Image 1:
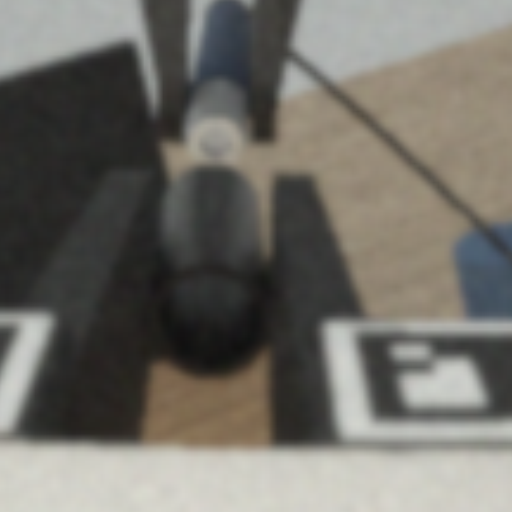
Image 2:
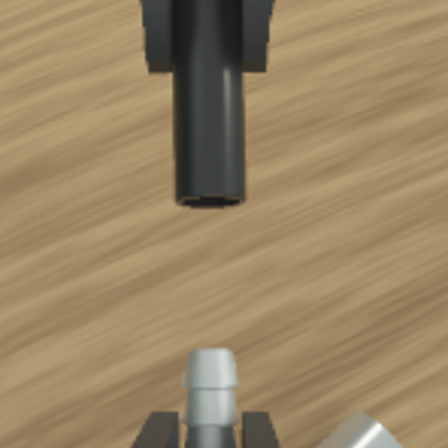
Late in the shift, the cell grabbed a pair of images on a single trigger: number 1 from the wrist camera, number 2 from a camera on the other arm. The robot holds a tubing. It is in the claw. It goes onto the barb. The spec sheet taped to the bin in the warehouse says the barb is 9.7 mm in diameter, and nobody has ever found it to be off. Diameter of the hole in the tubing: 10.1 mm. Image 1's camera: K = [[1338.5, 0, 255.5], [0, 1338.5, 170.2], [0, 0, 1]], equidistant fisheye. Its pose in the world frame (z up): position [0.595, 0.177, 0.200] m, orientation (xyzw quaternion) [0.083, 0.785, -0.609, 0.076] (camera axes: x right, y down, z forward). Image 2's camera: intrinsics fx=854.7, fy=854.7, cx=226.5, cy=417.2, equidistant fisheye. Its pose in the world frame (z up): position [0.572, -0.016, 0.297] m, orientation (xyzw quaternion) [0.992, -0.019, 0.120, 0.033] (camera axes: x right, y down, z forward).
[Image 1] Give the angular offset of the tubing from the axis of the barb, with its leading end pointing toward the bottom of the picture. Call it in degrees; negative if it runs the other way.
0
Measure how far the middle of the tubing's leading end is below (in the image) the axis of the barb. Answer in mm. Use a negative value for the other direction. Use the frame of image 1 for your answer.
2.8
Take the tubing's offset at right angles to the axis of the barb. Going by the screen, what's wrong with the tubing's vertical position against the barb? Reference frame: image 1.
It's low
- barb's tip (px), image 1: (215, 142)
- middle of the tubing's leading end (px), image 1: (212, 209)
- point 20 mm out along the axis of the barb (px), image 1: (212, 177)
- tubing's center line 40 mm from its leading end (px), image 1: (210, 321)
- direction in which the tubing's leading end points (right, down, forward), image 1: [-0.03, -0.25, 0.97]
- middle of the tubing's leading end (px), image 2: (210, 202)
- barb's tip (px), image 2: (210, 350)
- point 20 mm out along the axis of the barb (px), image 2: (210, 232)
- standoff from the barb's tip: 25.6 mm
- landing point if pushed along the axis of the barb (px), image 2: (210, 350)
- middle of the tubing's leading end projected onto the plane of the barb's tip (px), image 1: (216, 160)
